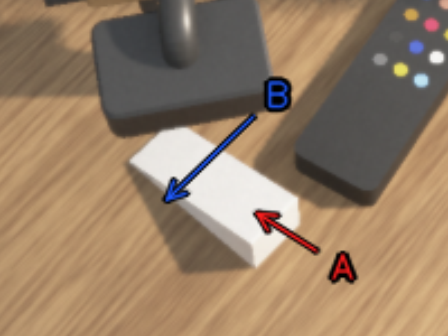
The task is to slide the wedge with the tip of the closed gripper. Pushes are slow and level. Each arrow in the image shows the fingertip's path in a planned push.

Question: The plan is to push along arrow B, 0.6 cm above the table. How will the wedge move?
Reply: It slides, and turns counterclockwise by about 50° (seen from above).
